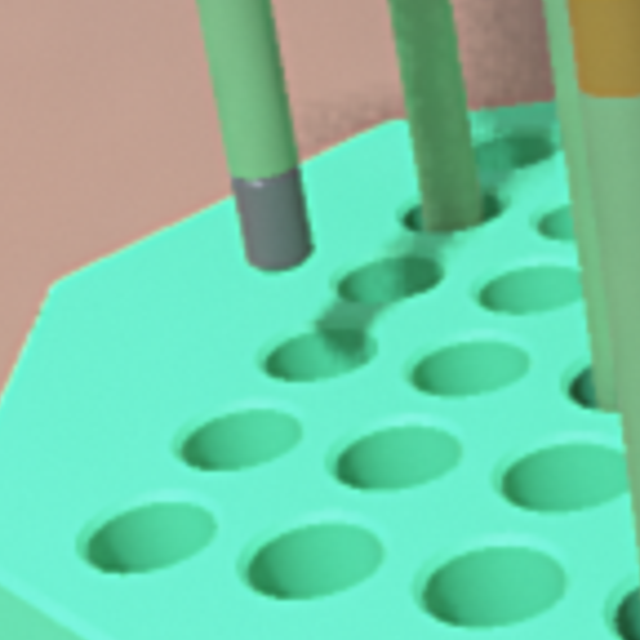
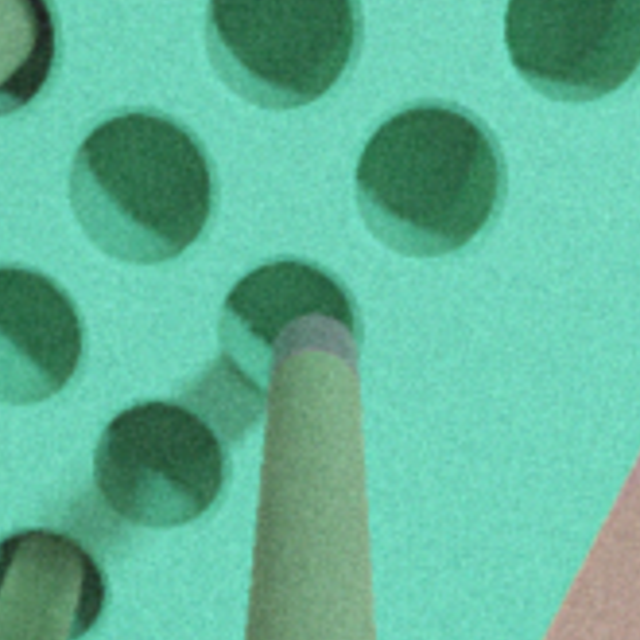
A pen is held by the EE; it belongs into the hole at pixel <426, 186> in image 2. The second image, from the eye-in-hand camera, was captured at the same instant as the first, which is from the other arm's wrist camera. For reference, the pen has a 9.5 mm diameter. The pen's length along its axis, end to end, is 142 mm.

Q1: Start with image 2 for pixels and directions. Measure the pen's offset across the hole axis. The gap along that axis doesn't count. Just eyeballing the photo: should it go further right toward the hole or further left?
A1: It should go further right.

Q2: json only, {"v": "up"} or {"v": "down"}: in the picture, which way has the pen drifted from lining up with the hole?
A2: {"v": "down"}
